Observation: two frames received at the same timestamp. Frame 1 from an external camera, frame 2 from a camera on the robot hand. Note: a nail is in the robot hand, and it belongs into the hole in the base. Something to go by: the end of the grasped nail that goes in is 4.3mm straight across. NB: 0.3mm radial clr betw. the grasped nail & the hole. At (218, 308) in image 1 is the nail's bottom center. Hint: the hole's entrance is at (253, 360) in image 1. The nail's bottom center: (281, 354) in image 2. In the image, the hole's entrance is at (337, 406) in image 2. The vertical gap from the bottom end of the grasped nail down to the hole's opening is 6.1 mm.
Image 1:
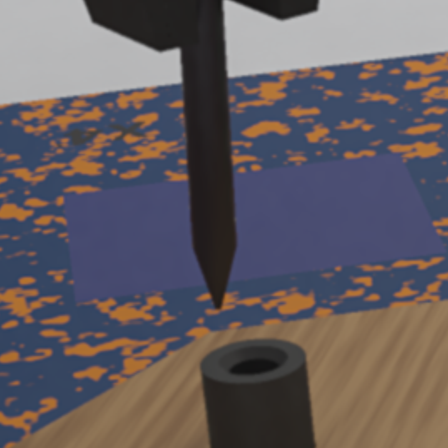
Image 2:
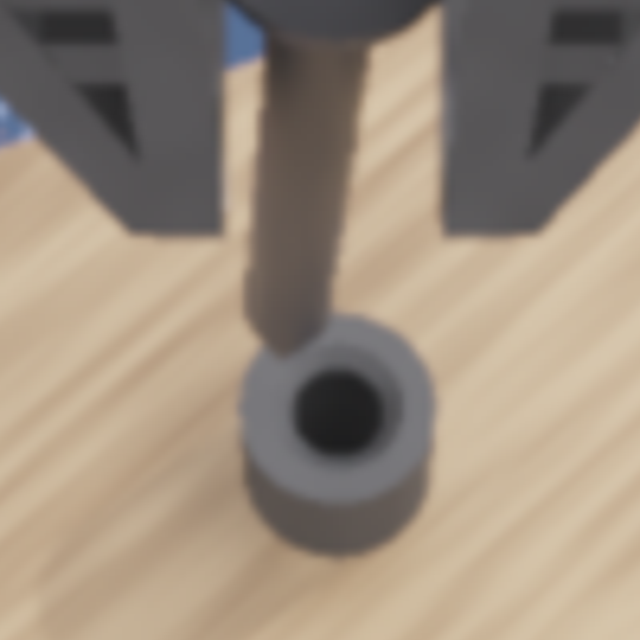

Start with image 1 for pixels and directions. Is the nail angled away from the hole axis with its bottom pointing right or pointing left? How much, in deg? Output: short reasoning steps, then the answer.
Bottom at (218, 308)
20 mm back along its center line: (206, 106)
If it were straight, that would be at (194, 109)
The difference has a component of 12.0 px right
At about 10.97 px/mm, that's 12.0 / 10.97 = 1.1 mm
Its top leans asin(1.1 / 20) = 3° that way, so its bottom points left
Answer: left, 3 degrees
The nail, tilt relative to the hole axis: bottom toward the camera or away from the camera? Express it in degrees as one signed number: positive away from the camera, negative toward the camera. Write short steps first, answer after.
If it were straight, the nail would be seen about 67° from end-on
It's seen about 69° from end-on
Its top leans 69 - 67 = 2° away from the camera, so its bottom points toward the camera
Answer: -2
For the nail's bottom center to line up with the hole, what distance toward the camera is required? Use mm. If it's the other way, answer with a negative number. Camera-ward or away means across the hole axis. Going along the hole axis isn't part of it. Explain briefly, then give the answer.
Image 1: bottom at (218, 308), hole at (253, 360)
Image 2: bottom at (281, 354), hole at (337, 406)
Let g be the gap along the axis, d the offset away from image 1's camera, and s the offset to the right in image 1
s ≈ -2.7 mm
In image 1 it looks 5.2 mm out along the axis: 0.91 g + 0.41 d = 5.2
In image 2 it looks 2.5 mm out along the axis: 0.33 g + 0.83 d - 0.44 s = 2.5
Solving: g = 6.1 mm, d = -0.8 mm
Answer: -0.8
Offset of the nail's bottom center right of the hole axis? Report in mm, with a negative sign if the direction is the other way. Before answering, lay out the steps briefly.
Bottom at (218, 308), hole at (253, 360)
Gap along the axis ≈ 6.1 mm
Pushed straight in, it lands at (225, 367)
Its miss has a component of 28.2 px left
Scale that way ≈ 10.48 px/mm
Offset = 28.2 / 10.48 = 2.7 mm
Answer: -2.7
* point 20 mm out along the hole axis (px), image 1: (230, 165)
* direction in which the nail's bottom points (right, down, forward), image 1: [0.00, 0.93, 0.37]
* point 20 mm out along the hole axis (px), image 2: (337, 256)
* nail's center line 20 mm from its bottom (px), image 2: (300, 191)
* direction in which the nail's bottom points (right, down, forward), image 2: [-0.08, 0.16, 0.98]
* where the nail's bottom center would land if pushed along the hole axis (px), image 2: (283, 397)
